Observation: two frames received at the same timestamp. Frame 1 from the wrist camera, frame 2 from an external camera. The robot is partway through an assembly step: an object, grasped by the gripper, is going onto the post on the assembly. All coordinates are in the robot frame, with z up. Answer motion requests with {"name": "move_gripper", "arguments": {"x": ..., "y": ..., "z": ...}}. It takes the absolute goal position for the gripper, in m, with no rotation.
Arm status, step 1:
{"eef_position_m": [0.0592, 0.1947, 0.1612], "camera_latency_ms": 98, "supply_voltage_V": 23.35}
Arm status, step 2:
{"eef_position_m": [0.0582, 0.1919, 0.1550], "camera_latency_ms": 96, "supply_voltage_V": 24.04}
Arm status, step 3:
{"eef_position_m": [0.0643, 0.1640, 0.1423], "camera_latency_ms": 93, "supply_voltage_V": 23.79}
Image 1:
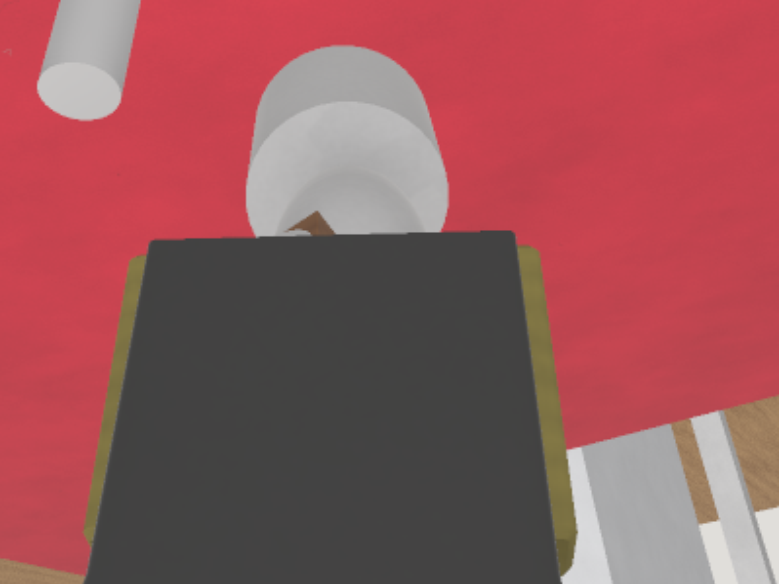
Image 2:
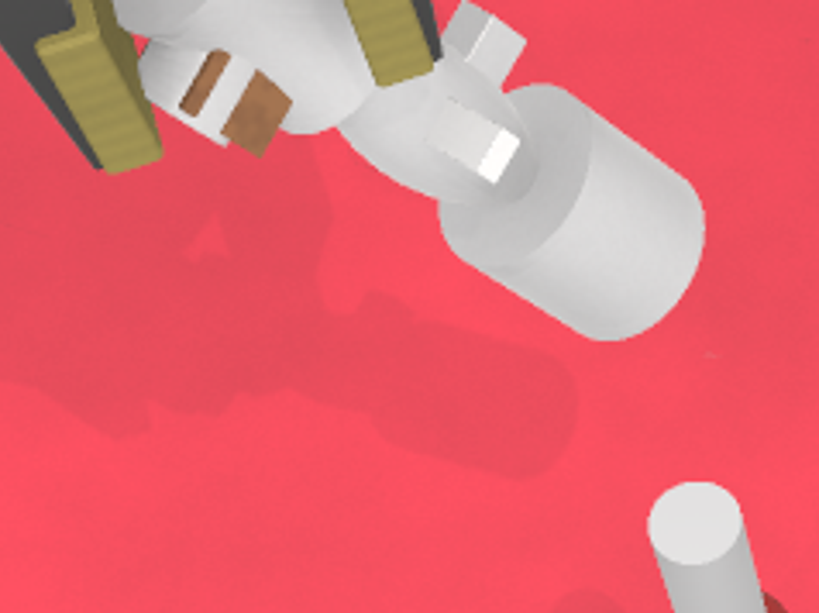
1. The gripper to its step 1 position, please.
{"name": "move_gripper", "arguments": {"x": 0.0592, "y": 0.1947, "z": 0.1612}}
